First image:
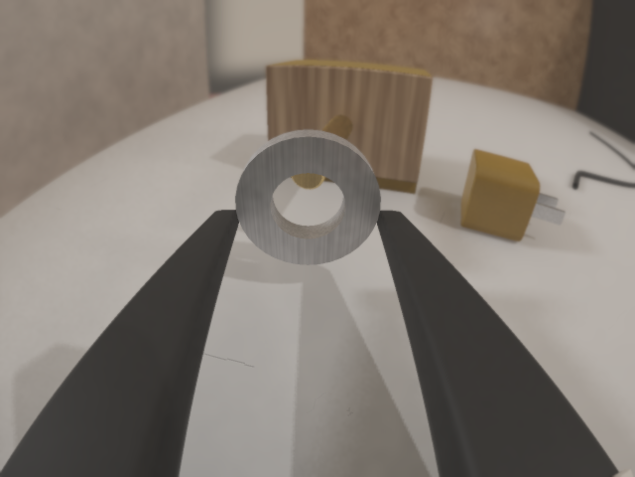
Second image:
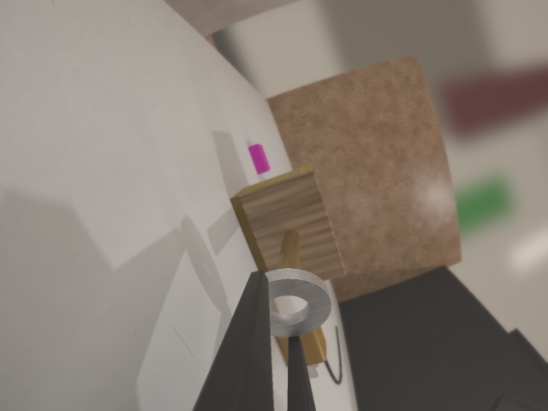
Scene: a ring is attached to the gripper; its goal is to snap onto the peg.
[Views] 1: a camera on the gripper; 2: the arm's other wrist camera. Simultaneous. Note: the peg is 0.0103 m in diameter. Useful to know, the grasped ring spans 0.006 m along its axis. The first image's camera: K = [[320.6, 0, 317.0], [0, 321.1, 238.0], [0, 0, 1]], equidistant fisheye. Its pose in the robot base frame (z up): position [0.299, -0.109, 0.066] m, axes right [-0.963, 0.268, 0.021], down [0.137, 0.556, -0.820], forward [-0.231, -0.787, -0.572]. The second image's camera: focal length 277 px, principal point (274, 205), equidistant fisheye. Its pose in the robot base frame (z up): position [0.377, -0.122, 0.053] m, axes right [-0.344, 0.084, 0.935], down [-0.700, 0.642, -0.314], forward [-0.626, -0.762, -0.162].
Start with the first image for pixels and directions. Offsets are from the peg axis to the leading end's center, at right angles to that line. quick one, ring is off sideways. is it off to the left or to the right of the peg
to the right

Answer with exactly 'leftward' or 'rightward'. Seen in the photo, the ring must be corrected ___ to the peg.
leftward
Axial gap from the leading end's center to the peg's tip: 11.7 mm
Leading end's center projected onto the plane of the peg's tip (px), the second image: (288, 286)
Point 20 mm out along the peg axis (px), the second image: (284, 303)
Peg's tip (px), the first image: (306, 174)
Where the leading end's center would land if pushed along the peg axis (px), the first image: (319, 177)
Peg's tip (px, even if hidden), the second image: (287, 279)
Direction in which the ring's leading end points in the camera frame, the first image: [-0.02, -0.57, 0.82]
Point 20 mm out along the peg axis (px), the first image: (283, 207)
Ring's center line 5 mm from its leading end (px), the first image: (308, 205)
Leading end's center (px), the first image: (308, 196)
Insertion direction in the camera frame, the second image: [0.10, -0.22, 0.97]
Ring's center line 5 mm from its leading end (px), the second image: (287, 309)

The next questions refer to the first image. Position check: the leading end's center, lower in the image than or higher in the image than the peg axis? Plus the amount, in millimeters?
Lower, 0.7 mm
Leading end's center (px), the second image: (286, 300)

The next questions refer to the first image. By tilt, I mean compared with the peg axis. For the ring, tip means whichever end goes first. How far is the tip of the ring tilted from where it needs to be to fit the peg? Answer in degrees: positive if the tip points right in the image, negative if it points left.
-15°

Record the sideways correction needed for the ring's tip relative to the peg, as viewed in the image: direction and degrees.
Right, 15°

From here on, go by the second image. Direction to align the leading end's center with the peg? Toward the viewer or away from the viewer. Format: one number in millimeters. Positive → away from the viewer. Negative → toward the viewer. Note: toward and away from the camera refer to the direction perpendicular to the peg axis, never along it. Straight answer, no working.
-3.6
